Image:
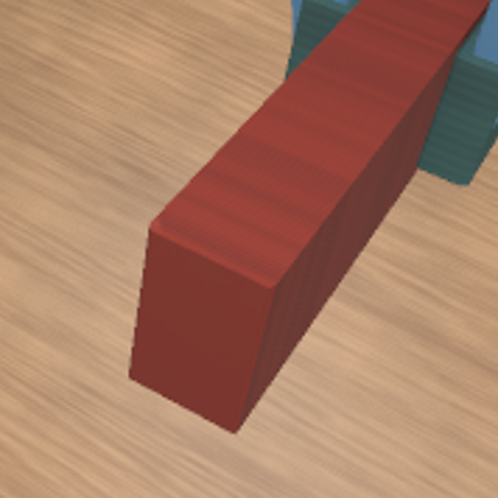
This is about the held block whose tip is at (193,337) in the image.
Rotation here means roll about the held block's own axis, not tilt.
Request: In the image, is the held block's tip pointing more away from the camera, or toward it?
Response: Toward

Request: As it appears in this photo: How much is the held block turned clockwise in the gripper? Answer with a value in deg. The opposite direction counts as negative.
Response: 0
